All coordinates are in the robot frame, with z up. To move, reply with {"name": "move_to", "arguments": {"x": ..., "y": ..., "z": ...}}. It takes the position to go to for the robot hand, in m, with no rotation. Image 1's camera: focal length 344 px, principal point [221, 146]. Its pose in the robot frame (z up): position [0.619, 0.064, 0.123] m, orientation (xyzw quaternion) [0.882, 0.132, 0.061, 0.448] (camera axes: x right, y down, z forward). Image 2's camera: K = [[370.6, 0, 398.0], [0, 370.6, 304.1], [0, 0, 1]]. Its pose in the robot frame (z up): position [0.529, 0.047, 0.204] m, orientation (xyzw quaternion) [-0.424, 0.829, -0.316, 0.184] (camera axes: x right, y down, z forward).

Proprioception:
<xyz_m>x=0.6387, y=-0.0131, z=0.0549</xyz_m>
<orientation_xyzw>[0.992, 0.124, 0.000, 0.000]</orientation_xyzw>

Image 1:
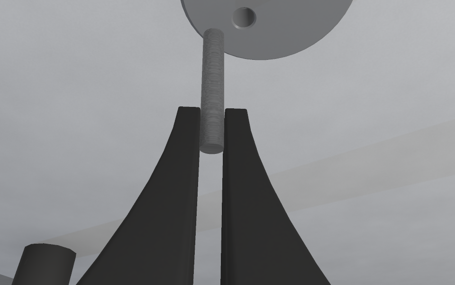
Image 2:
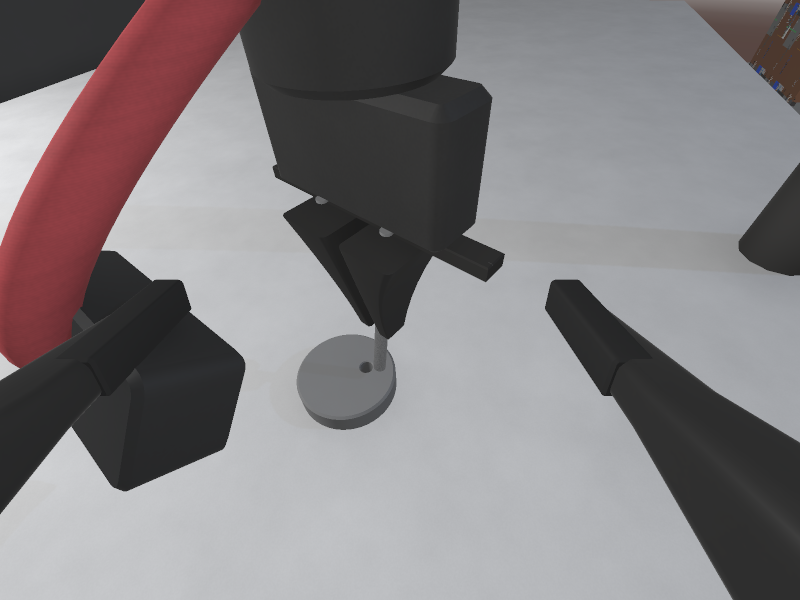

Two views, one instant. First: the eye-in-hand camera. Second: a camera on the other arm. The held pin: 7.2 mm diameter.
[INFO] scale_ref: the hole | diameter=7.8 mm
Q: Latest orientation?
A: [0.992, 0.124, 0.000, 0.000]
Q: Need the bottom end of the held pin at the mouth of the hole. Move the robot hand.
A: {"name": "move_to", "arguments": {"x": 0.6485, "y": -0.0092, "z": 0.0462}}
